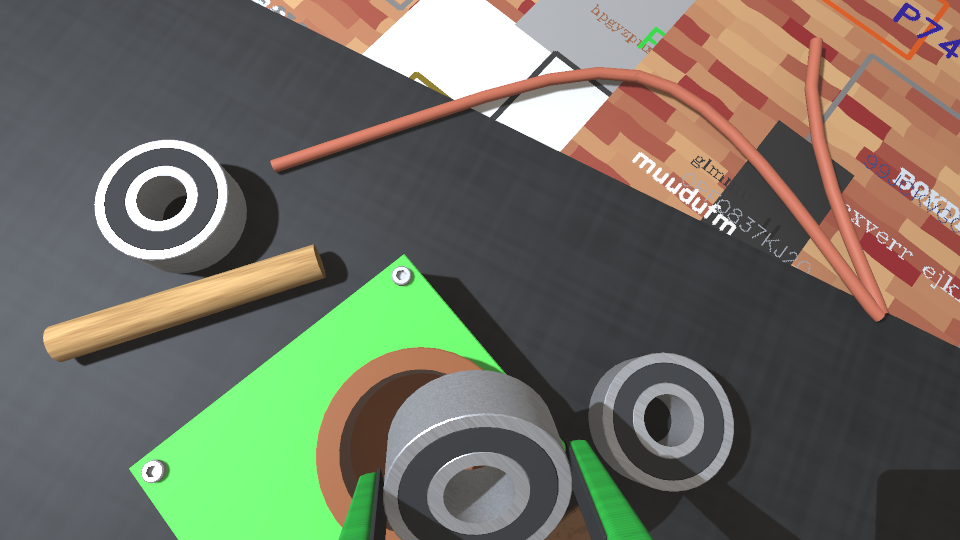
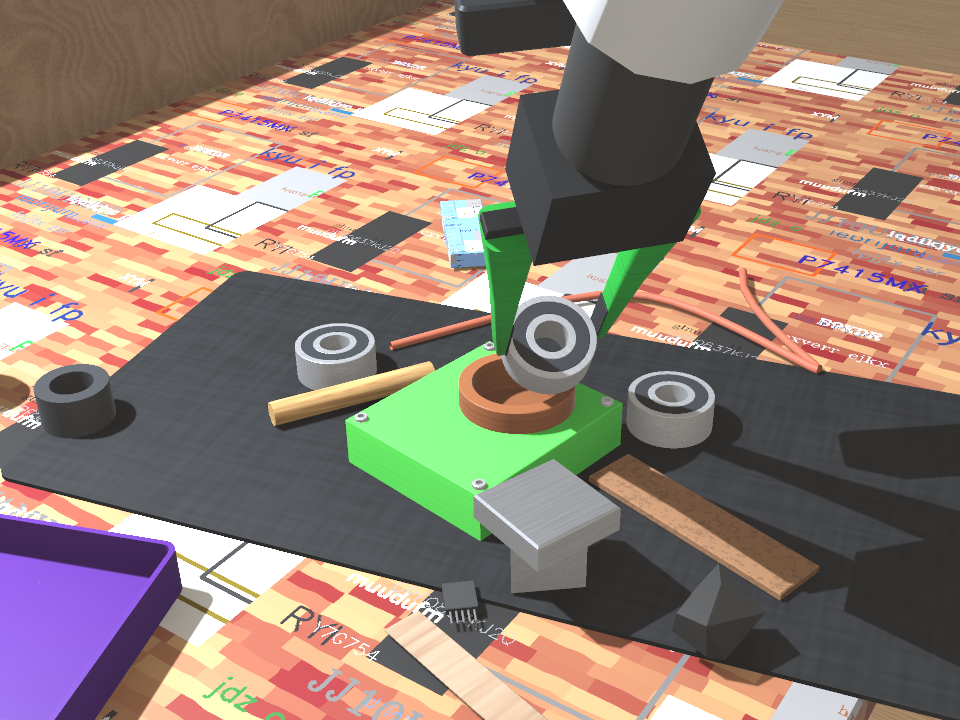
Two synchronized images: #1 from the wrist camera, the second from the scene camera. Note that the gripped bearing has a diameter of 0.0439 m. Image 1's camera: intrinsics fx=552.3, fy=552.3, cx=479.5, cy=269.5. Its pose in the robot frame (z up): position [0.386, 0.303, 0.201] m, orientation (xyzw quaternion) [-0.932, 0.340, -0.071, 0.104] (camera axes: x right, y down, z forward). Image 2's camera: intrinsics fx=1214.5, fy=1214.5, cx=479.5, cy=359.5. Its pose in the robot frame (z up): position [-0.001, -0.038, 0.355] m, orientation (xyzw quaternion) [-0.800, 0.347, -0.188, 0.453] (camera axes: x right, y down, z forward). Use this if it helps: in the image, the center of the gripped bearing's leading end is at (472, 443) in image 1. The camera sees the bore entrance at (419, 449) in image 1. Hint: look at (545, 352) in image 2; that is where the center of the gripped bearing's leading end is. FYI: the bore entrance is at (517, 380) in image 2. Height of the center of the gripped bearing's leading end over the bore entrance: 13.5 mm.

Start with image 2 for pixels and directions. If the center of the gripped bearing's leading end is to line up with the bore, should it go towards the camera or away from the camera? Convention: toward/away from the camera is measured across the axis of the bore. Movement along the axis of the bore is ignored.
Towards

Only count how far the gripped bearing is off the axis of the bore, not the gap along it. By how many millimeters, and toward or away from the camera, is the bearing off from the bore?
4.3 mm away from the camera.
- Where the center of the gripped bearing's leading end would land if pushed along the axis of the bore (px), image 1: (470, 440)
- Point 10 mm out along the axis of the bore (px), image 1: (417, 452)
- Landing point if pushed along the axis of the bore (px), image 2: (545, 376)

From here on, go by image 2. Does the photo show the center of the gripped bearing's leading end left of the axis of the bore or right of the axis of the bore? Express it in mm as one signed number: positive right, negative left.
+13.9
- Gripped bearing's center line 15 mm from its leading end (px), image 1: (477, 484)

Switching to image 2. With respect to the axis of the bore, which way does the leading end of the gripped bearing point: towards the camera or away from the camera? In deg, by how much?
Away, 34 deg

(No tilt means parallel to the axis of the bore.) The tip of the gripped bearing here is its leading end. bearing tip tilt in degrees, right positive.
-8
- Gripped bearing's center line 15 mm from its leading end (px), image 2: (550, 339)
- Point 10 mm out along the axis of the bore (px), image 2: (517, 363)

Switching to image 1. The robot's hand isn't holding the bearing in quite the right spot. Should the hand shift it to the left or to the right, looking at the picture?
It should shift it to the left.

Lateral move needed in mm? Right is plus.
-14.3 mm
